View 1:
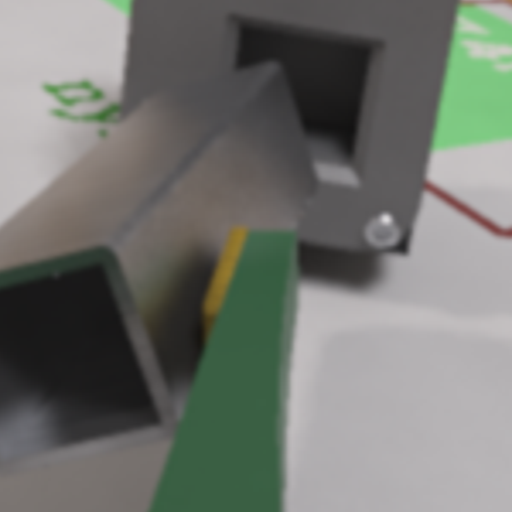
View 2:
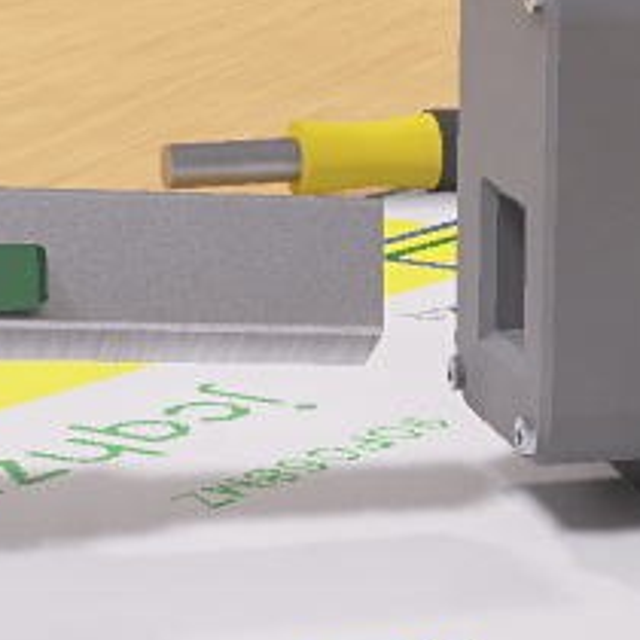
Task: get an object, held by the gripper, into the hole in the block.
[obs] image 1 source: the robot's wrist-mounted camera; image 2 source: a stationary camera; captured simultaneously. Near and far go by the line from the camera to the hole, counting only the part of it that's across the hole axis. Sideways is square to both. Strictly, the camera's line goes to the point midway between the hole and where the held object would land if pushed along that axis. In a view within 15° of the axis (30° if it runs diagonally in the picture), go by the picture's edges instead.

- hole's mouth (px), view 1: (295, 102)
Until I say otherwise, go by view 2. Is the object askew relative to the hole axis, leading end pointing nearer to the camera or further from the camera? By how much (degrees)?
5 deg nearer
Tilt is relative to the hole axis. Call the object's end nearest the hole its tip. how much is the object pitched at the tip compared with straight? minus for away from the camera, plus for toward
+5°
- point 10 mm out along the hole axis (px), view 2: (431, 279)
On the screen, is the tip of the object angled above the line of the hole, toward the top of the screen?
No
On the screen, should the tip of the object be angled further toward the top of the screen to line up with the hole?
Yes
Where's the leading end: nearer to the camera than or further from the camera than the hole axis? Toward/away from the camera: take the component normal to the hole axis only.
further
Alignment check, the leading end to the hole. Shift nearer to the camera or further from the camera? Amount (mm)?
7 mm nearer
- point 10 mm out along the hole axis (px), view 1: (288, 124)
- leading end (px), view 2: (373, 282)
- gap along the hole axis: 17 mm
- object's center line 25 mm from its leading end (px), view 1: (188, 198)
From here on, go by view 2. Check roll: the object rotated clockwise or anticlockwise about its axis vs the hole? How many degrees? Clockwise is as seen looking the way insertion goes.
27 deg anticlockwise
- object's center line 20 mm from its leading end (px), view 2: (228, 279)
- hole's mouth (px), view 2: (501, 275)
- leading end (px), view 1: (236, 141)
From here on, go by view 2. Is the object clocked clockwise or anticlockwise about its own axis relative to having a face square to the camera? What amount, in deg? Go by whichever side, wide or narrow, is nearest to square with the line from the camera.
15 deg anticlockwise
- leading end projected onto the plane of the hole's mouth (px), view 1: (252, 102)
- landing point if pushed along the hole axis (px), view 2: (489, 275)
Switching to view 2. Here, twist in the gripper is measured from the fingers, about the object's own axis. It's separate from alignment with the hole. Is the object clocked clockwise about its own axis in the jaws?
no
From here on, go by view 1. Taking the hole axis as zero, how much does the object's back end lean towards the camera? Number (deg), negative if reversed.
2
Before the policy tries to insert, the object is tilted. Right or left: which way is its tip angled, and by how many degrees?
Right, 6 degrees
